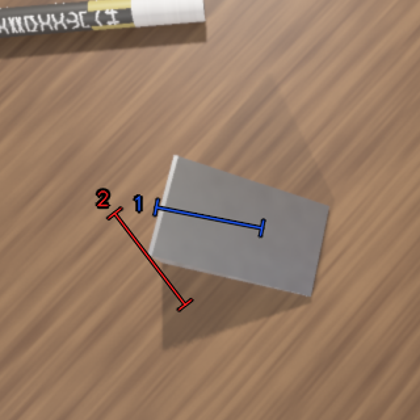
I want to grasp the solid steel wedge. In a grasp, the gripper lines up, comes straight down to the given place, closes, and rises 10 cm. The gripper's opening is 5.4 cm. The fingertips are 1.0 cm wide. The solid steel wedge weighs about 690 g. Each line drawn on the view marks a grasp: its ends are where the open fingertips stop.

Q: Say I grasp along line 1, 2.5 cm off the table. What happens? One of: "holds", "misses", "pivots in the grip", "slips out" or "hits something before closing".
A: slips out
